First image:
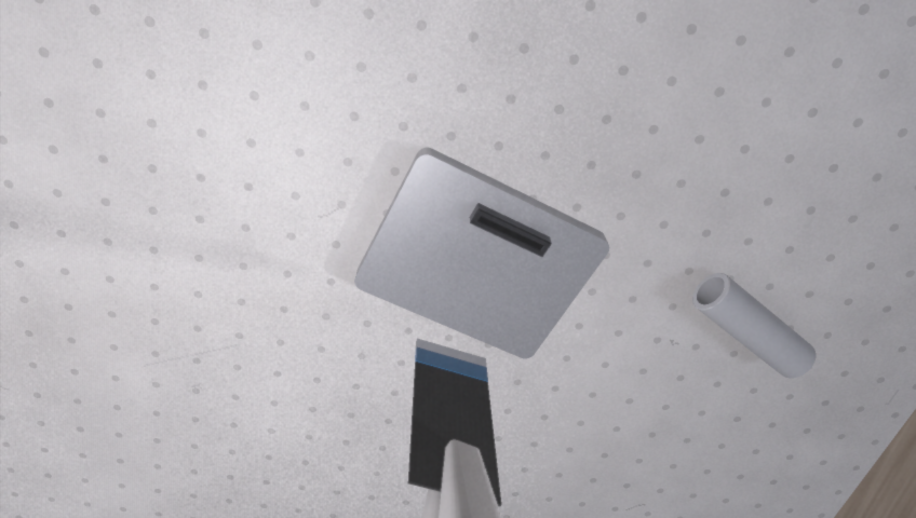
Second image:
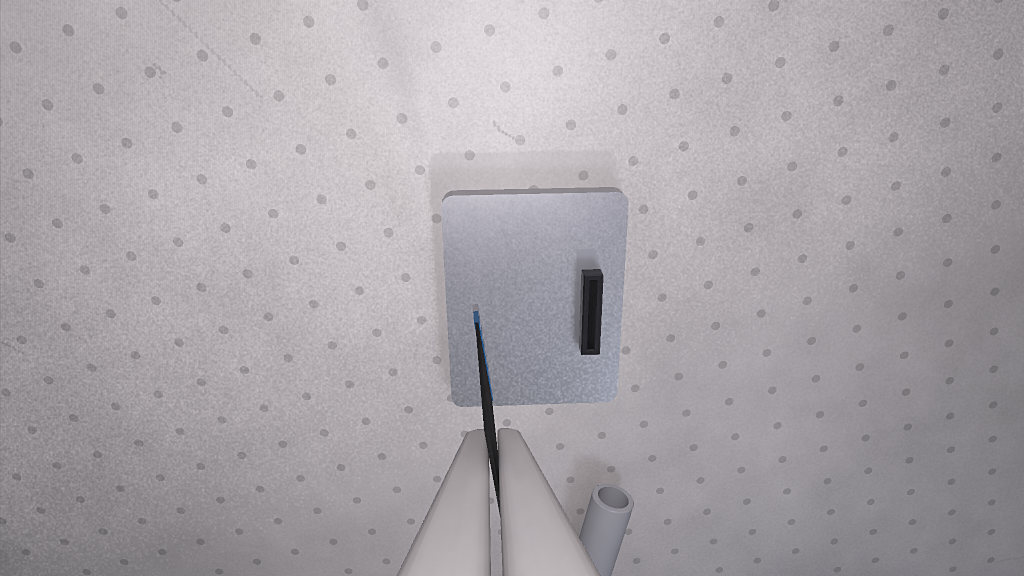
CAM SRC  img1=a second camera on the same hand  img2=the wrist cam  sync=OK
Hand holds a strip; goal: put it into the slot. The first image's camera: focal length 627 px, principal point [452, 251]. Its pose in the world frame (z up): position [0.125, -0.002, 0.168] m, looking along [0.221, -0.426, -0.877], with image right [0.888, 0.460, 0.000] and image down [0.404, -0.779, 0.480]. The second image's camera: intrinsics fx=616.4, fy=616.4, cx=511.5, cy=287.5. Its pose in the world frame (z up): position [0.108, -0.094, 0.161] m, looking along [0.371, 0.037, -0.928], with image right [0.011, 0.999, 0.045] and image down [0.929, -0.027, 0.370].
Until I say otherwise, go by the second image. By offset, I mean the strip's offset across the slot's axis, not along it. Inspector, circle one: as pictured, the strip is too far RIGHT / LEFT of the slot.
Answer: Left
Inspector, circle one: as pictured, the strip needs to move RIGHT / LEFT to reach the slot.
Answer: Right
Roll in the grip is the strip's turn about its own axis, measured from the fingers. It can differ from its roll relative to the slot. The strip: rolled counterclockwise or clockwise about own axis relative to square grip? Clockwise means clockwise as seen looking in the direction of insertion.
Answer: counterclockwise
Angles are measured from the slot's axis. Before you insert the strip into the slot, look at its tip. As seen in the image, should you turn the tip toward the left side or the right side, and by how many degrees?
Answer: The right side, 3 degrees
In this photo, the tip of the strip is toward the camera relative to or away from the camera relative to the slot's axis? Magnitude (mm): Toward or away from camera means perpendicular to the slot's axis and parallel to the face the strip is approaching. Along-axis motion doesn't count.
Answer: toward, 9.3 mm
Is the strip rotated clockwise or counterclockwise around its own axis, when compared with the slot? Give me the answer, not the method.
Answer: counterclockwise
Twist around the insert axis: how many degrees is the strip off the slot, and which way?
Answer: 7°, counterclockwise
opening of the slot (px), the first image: [511, 234]
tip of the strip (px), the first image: [451, 349]
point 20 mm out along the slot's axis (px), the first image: [517, 269]
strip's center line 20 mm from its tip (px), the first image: [452, 397]
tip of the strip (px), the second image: [481, 342]
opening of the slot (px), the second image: [592, 316]
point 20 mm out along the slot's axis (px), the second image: [605, 350]
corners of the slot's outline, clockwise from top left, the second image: [590, 281], [596, 281], [593, 349], [587, 349]
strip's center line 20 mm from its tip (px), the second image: [486, 386]
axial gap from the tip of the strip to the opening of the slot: 21.2 mm
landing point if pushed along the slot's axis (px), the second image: [481, 306]
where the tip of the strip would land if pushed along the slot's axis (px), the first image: [451, 306]
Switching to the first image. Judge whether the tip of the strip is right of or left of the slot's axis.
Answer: left
